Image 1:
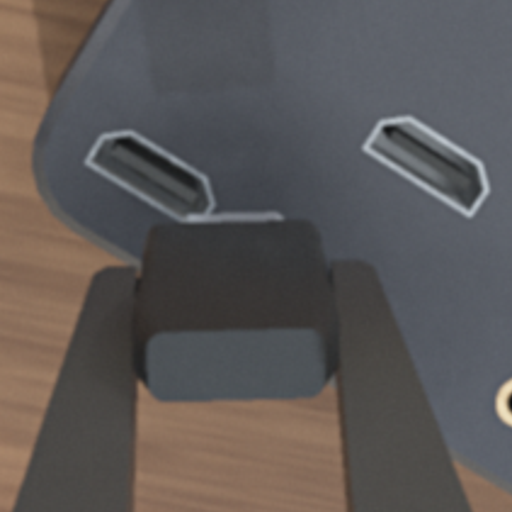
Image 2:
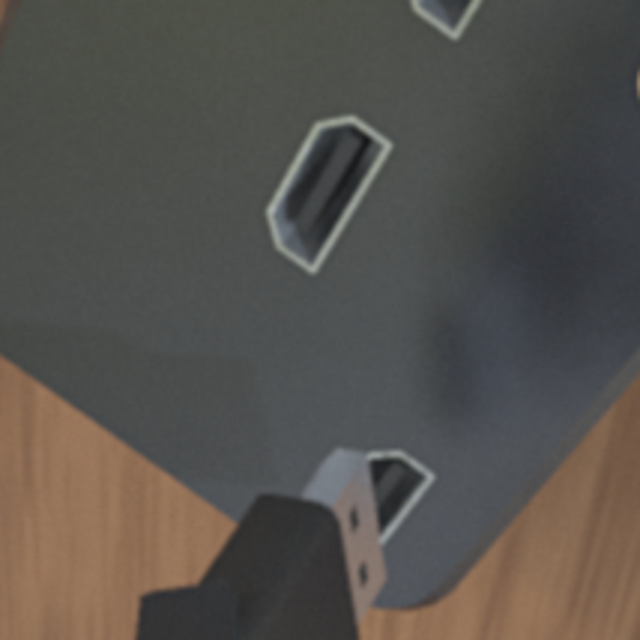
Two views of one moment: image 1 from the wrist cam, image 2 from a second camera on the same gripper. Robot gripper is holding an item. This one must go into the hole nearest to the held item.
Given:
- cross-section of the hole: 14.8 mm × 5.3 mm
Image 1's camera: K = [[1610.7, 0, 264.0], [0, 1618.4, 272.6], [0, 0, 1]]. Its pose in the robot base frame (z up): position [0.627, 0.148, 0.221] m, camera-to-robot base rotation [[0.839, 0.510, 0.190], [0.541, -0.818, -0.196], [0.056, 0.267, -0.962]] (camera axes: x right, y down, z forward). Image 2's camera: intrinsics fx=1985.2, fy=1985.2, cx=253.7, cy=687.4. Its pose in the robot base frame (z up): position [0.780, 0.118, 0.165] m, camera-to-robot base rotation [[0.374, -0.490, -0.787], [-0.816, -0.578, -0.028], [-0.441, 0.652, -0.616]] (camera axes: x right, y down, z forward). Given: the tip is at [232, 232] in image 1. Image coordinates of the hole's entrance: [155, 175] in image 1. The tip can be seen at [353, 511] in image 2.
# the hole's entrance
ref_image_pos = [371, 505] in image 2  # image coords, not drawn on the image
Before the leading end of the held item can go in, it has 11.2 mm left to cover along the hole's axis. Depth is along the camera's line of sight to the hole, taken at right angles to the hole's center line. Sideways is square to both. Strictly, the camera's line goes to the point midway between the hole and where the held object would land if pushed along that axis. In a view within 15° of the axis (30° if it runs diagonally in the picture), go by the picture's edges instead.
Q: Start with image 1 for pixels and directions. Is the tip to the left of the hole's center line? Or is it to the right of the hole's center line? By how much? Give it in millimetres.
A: right, 8.7 mm
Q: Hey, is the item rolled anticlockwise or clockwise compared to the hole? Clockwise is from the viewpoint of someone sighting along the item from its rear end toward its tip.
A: anticlockwise
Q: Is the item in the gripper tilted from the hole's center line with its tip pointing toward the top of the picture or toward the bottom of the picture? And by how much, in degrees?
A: up, 1 deg
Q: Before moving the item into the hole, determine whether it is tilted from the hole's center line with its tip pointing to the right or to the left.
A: right
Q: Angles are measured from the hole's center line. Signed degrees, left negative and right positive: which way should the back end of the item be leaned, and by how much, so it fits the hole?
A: +2°
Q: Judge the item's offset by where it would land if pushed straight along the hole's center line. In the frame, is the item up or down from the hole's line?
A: It's down from the line in the frame.
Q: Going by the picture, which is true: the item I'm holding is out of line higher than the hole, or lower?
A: lower
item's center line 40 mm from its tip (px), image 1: [236, 352]
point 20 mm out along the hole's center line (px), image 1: [153, 215]
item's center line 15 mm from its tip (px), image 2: [282, 626]
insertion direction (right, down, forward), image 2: [0.44, -0.65, 0.62]
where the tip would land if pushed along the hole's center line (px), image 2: [405, 437]
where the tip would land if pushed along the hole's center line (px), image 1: [229, 209]
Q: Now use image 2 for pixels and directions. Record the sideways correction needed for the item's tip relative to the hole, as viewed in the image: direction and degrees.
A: Right, 2°
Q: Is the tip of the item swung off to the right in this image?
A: No.
